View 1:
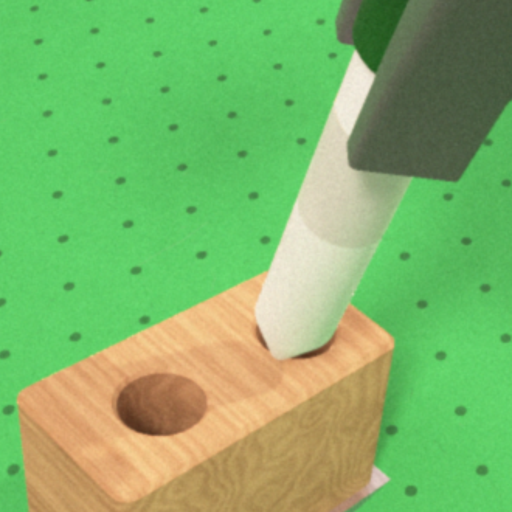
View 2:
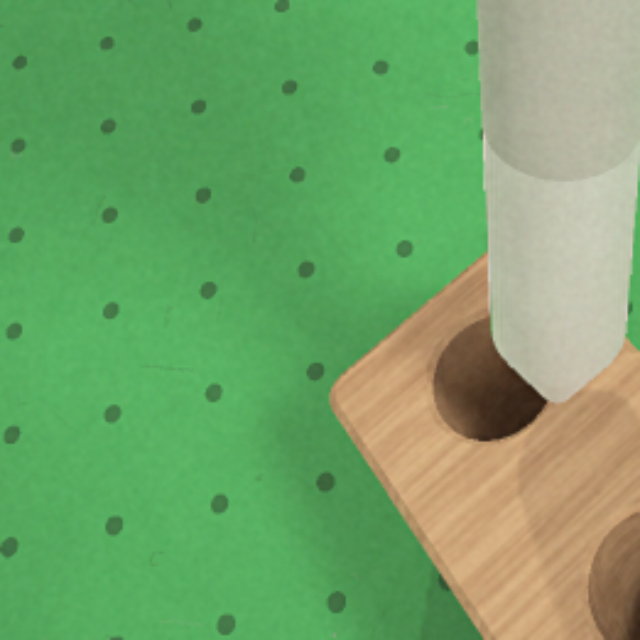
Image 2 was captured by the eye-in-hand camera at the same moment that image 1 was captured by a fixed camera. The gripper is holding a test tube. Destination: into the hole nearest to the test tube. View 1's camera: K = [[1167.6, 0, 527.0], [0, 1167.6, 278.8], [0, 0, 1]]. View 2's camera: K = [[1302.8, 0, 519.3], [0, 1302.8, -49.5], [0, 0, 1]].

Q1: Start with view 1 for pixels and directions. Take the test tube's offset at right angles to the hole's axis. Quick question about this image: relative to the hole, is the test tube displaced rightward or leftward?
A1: It's displaced leftward.

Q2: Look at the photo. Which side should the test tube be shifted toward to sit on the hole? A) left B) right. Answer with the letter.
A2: B

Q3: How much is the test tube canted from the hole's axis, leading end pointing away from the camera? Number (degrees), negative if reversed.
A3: 16

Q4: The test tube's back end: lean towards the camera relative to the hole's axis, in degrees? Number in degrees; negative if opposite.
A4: 16

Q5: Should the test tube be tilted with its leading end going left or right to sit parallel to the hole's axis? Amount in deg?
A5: right, 10 degrees

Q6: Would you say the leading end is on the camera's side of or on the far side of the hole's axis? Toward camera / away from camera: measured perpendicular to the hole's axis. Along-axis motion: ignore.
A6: camera's side

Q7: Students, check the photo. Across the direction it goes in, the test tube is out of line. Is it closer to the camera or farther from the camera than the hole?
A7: Closer
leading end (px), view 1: x=280, y=351
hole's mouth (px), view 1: x=296, y=328
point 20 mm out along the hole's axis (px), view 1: x=303, y=263
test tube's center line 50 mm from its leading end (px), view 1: x=336, y=225
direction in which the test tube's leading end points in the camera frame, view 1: [-0.38, 0.54, 0.76]
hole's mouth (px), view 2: x=491, y=373
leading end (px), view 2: x=557, y=388
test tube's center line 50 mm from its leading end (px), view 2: x=561, y=150
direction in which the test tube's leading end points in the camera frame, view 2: [0.01, 0.76, 0.65]
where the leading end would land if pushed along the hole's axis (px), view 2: x=562, y=396
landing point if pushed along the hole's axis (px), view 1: x=279, y=360

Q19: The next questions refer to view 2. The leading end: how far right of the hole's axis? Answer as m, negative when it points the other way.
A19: 0.011

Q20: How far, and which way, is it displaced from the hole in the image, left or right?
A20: 11 mm right
